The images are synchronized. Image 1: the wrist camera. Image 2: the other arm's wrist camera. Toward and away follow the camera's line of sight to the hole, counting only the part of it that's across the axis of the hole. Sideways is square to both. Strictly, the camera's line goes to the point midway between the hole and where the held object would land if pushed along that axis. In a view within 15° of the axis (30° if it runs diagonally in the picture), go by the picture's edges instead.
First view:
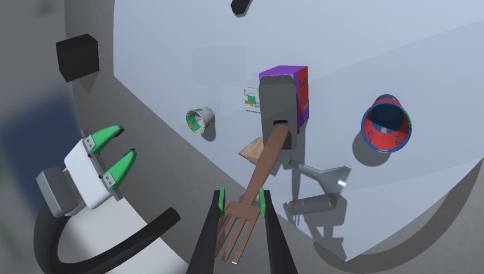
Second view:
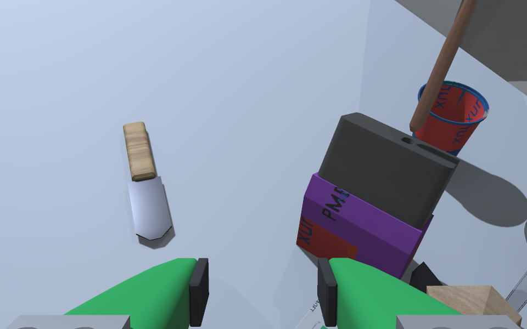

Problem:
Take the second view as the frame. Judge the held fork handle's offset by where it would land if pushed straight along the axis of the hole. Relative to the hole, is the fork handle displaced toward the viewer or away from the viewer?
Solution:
Away from the viewer

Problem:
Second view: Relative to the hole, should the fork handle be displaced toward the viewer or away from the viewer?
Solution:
Toward the viewer

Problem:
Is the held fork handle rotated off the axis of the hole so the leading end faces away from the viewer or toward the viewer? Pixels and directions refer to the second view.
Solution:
away

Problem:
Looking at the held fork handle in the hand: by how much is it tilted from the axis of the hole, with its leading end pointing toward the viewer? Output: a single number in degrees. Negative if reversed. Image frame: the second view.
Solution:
-13

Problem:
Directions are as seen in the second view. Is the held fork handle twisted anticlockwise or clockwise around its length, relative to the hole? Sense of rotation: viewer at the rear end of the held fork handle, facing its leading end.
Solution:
clockwise

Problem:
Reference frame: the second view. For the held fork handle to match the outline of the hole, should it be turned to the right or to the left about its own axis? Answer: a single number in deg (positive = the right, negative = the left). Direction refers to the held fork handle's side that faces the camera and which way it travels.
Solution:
+6
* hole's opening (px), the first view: (280, 123)
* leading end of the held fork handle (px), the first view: (282, 126)
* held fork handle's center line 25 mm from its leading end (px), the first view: (277, 138)
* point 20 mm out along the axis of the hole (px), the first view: (281, 132)
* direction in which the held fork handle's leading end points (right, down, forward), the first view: [0.35, -0.46, 0.82]
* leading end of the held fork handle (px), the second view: (414, 129)
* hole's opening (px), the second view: (408, 140)
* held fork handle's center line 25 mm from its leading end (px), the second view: (430, 92)
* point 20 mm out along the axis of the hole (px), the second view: (422, 109)
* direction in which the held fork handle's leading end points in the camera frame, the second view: [-0.20, 0.81, 0.55]
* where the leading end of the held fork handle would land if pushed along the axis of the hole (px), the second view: (409, 140)
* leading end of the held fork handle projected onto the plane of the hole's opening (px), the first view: (282, 123)
